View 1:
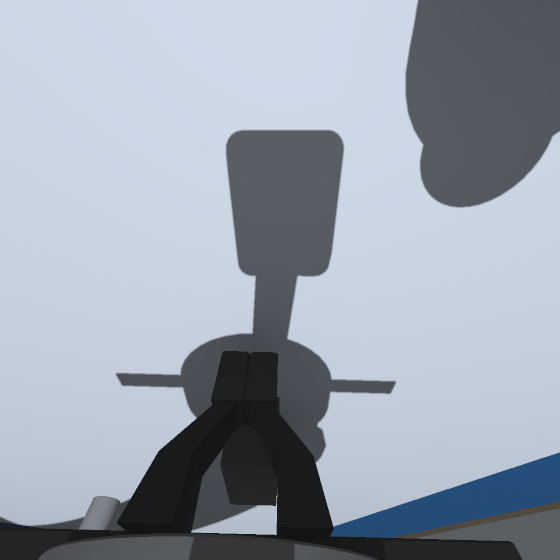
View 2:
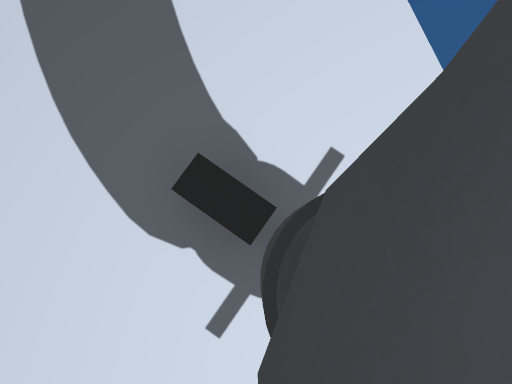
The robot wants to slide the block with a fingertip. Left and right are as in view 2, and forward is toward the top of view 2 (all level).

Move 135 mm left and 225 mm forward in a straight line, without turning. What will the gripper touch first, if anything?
The block
